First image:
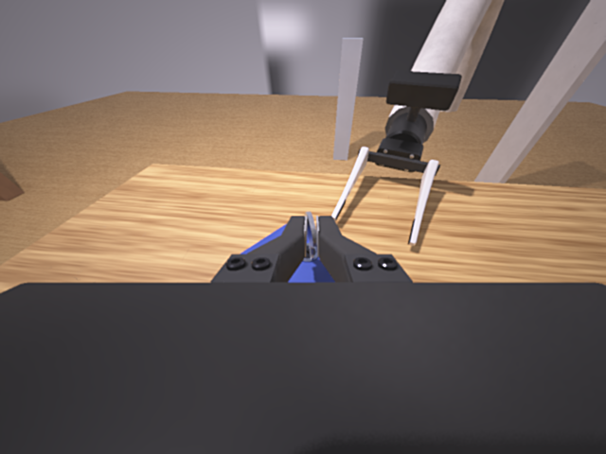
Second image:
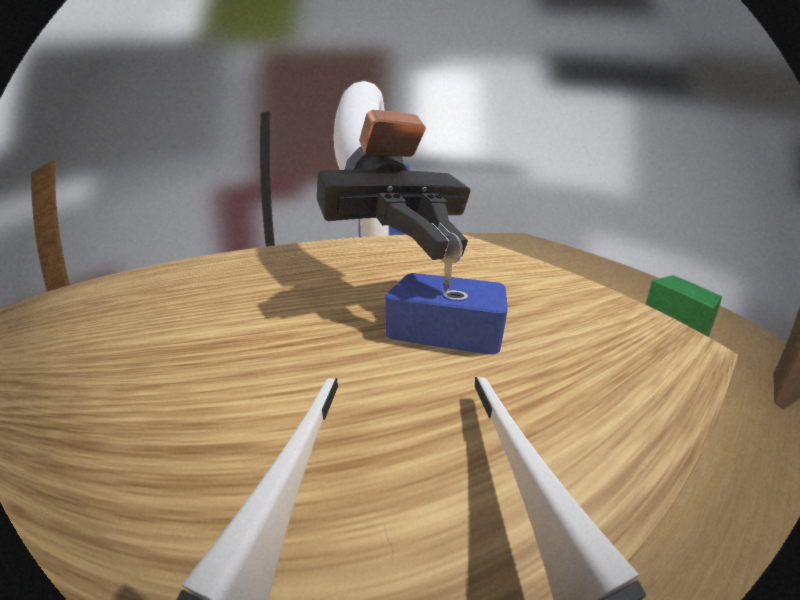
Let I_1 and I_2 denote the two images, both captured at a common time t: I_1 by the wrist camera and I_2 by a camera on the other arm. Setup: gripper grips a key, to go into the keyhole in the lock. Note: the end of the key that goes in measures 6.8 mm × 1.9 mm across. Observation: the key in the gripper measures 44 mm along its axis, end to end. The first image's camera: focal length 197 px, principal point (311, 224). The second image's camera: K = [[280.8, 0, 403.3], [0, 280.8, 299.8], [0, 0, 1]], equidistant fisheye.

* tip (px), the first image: (312, 259)
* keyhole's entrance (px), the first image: (307, 251)
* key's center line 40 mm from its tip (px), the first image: (310, 220)
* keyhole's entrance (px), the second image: (455, 294)
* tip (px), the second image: (445, 290)
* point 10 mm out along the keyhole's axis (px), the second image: (456, 282)
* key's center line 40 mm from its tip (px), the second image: (449, 237)
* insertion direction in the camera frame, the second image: [-0.01, 0.92, 0.38]
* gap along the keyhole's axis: 1 mm
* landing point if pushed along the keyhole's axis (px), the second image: (445, 292)
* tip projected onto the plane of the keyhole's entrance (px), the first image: (312, 260)
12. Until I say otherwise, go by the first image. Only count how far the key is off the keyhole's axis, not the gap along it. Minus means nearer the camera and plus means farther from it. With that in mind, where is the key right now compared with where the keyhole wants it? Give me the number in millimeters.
-8 mm
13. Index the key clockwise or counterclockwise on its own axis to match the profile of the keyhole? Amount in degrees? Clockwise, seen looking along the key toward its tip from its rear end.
Hard to tell from this view: probably between 15.0° counterclockwise and 49.0° counterclockwise. I'd look again from closer, or from another side.
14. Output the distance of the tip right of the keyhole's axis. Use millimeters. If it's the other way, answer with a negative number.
+3
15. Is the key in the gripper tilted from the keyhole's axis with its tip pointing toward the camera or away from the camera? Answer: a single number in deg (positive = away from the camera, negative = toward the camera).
+1.2
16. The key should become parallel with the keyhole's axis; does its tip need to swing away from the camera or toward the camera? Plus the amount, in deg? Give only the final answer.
toward, 1.2°
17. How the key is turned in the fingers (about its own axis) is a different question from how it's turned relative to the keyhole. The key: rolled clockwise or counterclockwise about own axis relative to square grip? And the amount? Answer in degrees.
Can't tell exactly from this view: somewhere between 7.0° counterclockwise and 41.0° counterclockwise. I'd look again from closer, or from another side.
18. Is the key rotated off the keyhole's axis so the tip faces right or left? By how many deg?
right, 1.6°
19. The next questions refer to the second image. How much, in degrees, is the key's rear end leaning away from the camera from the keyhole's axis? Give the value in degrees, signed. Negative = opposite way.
+1.9
